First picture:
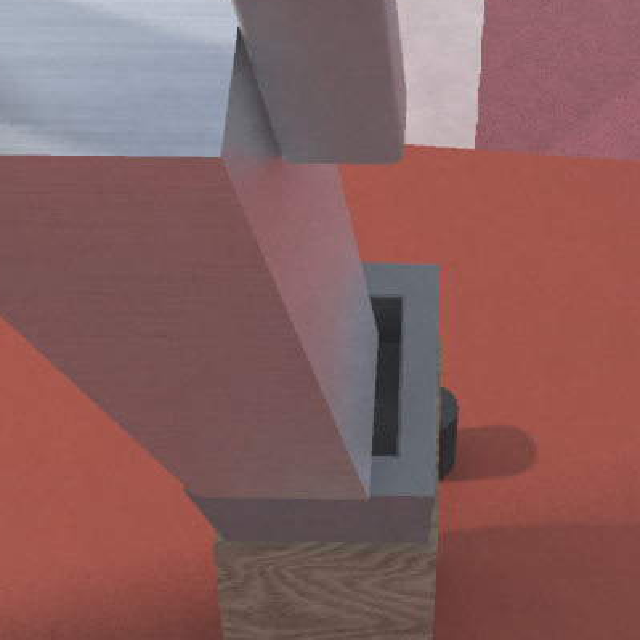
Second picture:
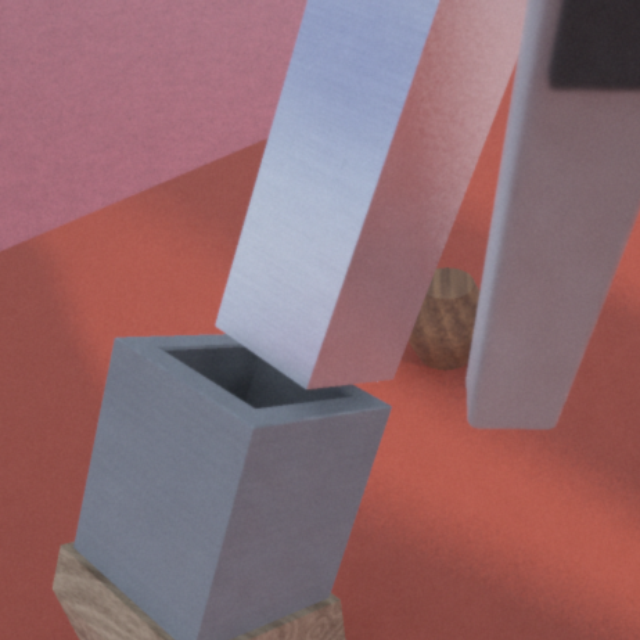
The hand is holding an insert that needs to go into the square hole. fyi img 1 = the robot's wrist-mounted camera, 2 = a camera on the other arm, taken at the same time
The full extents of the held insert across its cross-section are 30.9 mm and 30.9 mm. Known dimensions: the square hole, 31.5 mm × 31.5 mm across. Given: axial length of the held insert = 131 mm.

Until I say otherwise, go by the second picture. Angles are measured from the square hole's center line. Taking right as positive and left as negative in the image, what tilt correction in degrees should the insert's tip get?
3°

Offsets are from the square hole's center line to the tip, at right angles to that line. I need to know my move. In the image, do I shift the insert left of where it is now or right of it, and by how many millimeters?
Left of it, 9.5 mm

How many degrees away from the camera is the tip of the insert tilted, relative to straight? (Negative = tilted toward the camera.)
3°

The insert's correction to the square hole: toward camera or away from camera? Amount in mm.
Toward camera, 4.8 mm.

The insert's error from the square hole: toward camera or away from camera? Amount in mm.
Away from camera, 4.8 mm.
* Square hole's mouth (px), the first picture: (318, 371)
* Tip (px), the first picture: (290, 413)
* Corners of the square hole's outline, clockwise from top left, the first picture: (243, 292), (402, 296), (396, 455), (227, 451)
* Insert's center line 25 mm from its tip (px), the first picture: (267, 372)
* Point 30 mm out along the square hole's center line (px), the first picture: (307, 320)
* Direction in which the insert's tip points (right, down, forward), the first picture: [0.02, 0.46, 0.89]
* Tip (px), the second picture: (306, 353)
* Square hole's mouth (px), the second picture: (258, 372)
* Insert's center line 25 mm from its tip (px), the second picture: (339, 253)
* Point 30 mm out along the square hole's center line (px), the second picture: (291, 246)
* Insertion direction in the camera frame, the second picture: [-0.29, 0.89, 0.34]
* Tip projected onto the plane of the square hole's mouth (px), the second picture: (299, 376)
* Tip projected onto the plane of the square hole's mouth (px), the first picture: (292, 421)
